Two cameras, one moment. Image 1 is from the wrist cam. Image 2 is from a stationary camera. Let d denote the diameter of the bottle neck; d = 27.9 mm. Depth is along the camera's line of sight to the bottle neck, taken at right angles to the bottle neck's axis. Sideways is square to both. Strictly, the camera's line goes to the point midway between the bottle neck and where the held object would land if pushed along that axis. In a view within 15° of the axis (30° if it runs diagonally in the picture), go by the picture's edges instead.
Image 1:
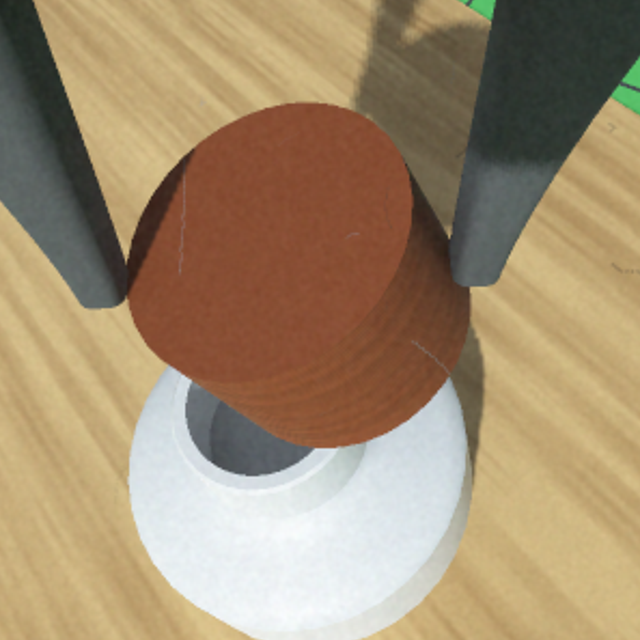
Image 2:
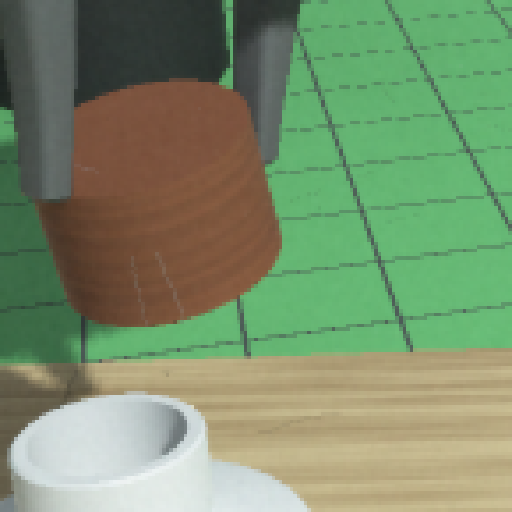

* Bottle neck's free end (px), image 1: [260, 398]
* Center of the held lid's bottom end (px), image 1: [341, 318]
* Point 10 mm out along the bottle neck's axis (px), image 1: [241, 370]
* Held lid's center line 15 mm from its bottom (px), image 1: [288, 262]
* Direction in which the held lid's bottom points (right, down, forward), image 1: [0.40, 0.47, 0.79]
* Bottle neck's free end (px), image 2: [107, 436]
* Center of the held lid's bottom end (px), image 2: [175, 263]
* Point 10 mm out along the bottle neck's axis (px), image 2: [99, 374]
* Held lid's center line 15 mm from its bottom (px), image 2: [149, 176]
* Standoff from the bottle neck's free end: 21 mm
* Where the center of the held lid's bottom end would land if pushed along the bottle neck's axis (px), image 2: [190, 394]
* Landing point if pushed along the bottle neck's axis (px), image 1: [368, 388]
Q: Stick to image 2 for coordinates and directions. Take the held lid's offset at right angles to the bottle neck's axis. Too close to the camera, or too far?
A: Too far.
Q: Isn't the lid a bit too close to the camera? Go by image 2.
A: No
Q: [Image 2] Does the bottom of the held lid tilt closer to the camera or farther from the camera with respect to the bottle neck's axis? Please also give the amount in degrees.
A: 8° farther
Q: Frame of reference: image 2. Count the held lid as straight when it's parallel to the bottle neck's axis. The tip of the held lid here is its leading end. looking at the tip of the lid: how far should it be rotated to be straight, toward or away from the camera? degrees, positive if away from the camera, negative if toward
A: -8°
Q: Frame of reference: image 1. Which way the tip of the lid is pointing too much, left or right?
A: It points too much to the right.
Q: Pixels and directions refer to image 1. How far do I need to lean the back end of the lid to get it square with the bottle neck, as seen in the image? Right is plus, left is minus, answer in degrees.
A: 11°
